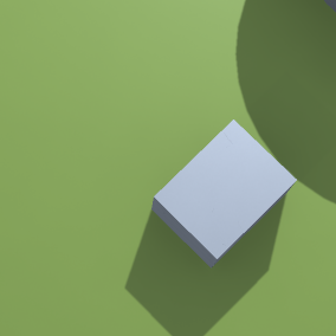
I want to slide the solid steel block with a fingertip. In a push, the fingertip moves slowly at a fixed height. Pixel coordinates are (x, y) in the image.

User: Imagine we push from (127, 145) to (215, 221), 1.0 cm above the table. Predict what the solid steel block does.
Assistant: It slides, and turns counterclockwise by about 50° (seen from above).
